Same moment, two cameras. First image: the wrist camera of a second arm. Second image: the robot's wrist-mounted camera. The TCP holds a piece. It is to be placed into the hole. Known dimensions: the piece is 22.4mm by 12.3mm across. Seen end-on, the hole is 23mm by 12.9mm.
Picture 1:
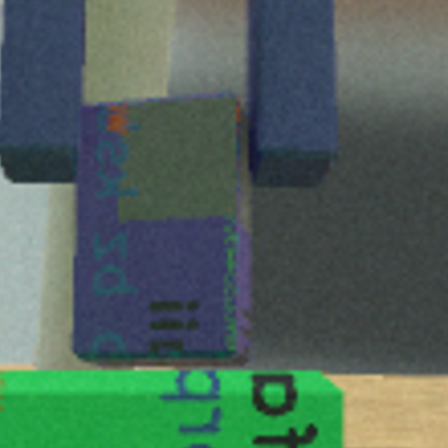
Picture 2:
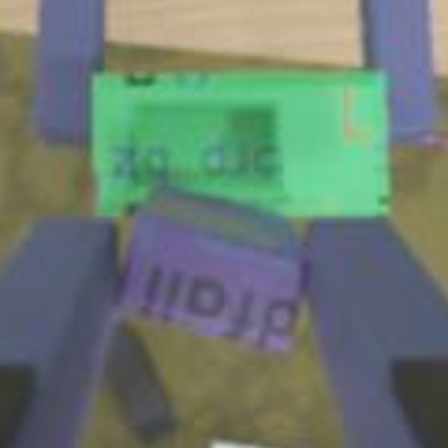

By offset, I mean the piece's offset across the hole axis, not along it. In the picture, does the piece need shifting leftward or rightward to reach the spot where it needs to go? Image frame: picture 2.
It needs shifting leftward.

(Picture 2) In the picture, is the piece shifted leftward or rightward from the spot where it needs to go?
It's shifted rightward.

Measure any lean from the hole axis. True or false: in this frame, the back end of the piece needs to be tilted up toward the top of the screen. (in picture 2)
True

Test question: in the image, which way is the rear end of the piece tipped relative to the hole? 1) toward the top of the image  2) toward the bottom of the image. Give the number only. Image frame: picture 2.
2

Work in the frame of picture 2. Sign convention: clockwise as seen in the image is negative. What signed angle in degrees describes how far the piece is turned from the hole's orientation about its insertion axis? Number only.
-16

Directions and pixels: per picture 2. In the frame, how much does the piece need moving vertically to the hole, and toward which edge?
14.1 mm, toward the top edge

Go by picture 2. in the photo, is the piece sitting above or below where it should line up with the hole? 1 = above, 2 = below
2

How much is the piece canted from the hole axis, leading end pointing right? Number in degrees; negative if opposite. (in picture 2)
+1

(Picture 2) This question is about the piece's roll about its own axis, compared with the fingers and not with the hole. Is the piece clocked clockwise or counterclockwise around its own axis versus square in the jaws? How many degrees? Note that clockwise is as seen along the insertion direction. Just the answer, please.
clockwise, 16 degrees
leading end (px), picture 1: (162, 363)
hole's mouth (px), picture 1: (172, 370)
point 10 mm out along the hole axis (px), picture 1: (172, 290)
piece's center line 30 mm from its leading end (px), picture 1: (165, 153)
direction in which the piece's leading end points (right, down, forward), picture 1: [-0.02, 0.99, -0.14]
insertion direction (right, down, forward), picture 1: [0.00, 1.00, -0.05]
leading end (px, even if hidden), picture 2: (211, 234)
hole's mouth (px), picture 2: (206, 146)
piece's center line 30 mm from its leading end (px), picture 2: (212, 273)
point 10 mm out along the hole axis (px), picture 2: (207, 145)
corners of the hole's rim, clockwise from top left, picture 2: (135, 107), (275, 106), (277, 185), (135, 187)
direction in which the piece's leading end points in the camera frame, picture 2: [-0.02, 0.01, 1.00]
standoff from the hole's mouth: 1.0 mm
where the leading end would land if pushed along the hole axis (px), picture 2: (211, 234)
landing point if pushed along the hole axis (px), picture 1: (162, 370)

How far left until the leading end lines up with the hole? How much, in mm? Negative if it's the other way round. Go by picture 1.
-1.3

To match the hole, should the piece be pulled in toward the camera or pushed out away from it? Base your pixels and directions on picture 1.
Pulled in

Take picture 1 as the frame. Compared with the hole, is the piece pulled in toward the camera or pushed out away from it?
Pushed out
